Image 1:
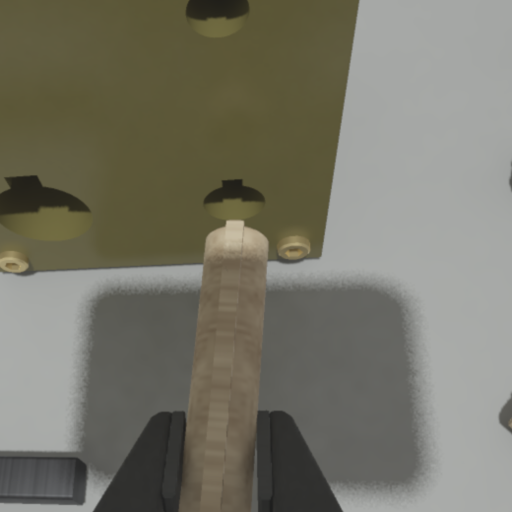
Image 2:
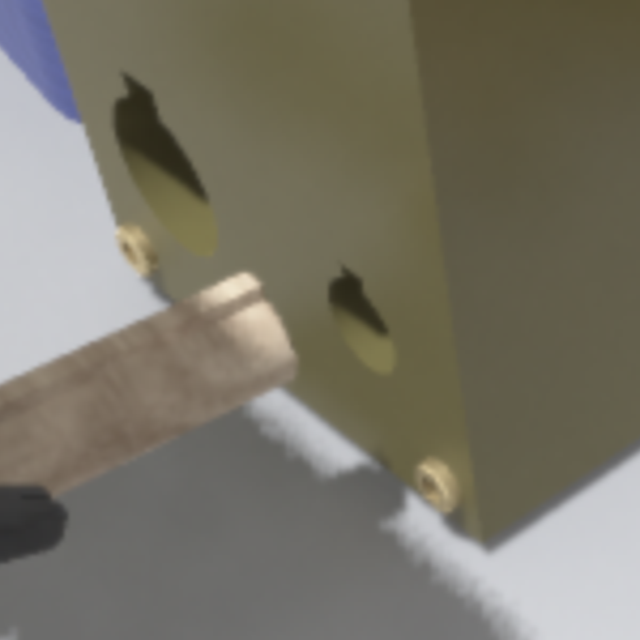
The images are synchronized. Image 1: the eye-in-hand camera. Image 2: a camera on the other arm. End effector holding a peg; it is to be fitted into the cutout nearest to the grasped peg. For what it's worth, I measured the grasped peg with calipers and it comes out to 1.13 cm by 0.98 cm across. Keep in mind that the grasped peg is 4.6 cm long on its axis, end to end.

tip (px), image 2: (270, 331)
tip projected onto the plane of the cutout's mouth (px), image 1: (236, 183)
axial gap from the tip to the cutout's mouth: 10.6 mm
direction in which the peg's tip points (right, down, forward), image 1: [0.12, -0.93, 0.36]
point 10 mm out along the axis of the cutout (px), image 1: (234, 254)
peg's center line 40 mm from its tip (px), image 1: (215, 499)
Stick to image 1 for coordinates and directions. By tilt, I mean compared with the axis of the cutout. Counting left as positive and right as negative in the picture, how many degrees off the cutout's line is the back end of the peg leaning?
4.9°
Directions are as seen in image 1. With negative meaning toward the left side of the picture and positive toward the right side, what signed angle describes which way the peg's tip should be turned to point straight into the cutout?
-4.9°
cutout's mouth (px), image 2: (361, 326)
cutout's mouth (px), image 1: (234, 203)
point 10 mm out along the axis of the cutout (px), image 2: (283, 371)
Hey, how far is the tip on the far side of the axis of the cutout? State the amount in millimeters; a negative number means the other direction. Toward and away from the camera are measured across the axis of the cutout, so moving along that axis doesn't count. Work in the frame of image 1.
-5.7
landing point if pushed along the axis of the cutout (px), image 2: (356, 284)
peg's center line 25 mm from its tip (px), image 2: (35, 443)
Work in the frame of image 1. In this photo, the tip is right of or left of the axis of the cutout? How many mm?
right, 0.4 mm
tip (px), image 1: (237, 240)
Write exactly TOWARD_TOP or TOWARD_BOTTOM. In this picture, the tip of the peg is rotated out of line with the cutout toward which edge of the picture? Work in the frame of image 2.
TOWARD_BOTTOM
